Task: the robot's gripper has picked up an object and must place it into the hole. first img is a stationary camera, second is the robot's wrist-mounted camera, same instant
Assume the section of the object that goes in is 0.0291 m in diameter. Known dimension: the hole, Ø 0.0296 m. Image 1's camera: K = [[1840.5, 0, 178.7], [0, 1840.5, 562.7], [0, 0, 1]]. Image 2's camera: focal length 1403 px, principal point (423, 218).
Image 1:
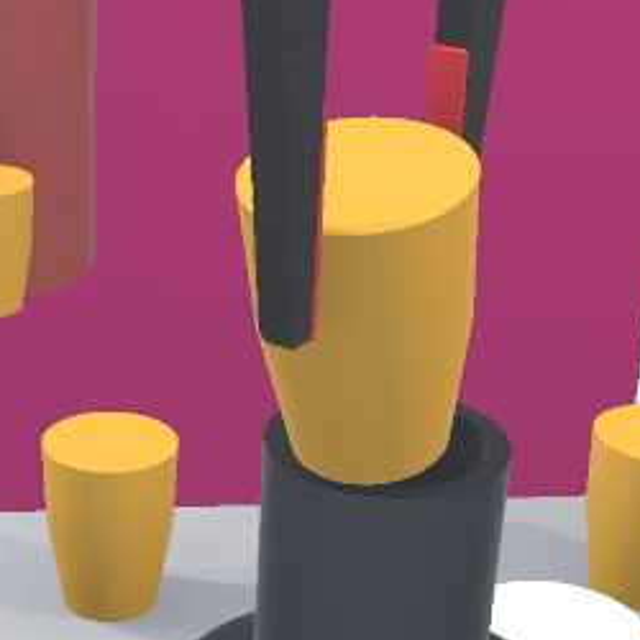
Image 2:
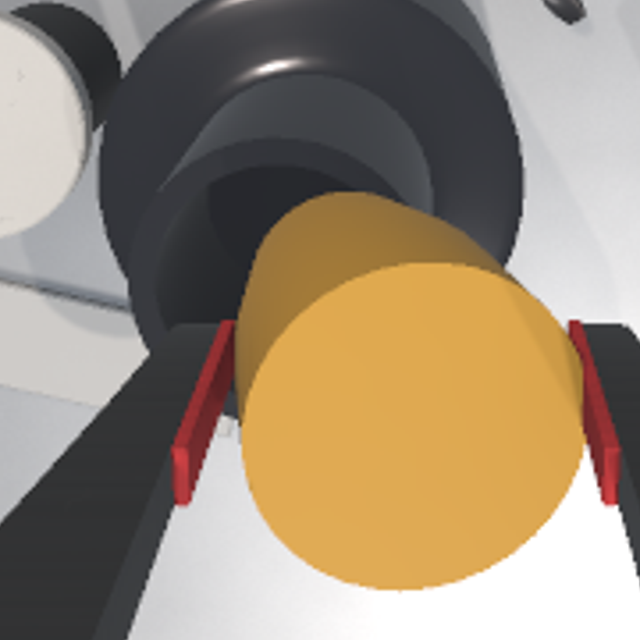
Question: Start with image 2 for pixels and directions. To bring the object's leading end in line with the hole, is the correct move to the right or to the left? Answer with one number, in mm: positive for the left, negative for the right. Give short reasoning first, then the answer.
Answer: Leading end at (346, 284), hole at (280, 286)
Gap along the axis ≈ 4.2 mm
Pushed straight in, it lands at (348, 273)
Its miss has a component of 63.0 px to the right
Scale that way ≈ 8.53 px/mm
Offset = 63.0 / 8.53 = 7.4 mm
=> 7.4
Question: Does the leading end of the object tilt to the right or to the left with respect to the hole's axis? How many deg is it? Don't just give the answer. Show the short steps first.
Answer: Leading end at (346, 284)
30 mm back along its center line: (395, 383)
If it were straight, that would be at (329, 385)
The difference has a component of 63.7 px to the right
At about 10.62 px/mm, that's 63.7 / 10.62 = 6.0 mm
Its rear end leans asin(6.0 / 30) = 12° that way, so its leading end points to the left
=> Left, 12 deg
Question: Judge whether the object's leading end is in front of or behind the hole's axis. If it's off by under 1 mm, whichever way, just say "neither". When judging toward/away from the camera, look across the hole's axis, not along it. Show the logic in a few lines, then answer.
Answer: Image 2: leading end at (346, 284), hole at (280, 286)
Image 1: leading end at (369, 436), hole at (387, 440)
Let g be the gap along the axis, d the offset away from image 2's camera, and s the offset to the right in image 2
s ≈ 7.4 mm
In image 2 it looks -2.4 mm out along the axis: 0.33 g + 0.94 d - 0.06 s = -2.4
In image 1 it looks 0.3 mm out along the axis: 0.9 g + 0.3 d - 0.32 s = 0.3
Solving: g = 4.1 mm, d = -3.5 mm
=> In front
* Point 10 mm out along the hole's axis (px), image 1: (392, 377)
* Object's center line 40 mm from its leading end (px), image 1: (357, 182)
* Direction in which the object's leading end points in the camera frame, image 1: [0.11, 0.76, 0.64]
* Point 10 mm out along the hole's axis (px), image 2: (271, 315)
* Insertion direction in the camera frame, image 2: [0.00, -0.27, 0.96]
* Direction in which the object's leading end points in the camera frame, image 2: [-0.21, -0.27, 0.94]
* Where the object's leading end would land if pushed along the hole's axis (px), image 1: (367, 463)
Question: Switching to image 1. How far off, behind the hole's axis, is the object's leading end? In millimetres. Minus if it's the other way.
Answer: -7.8
